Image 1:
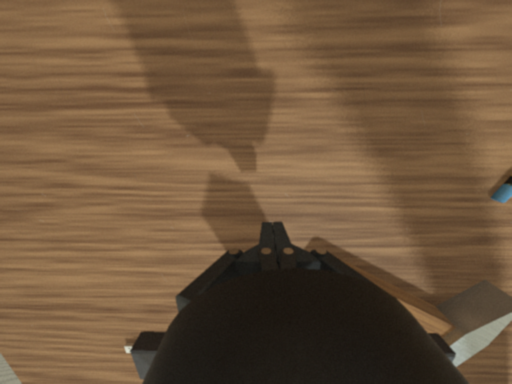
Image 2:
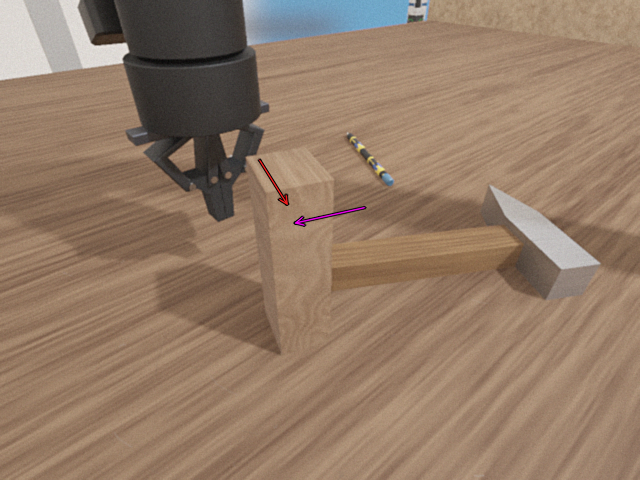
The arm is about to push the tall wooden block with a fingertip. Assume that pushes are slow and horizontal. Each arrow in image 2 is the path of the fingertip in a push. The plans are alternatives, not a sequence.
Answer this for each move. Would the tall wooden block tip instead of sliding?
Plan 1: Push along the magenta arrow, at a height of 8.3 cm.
Yes
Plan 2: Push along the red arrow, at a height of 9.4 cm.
Yes
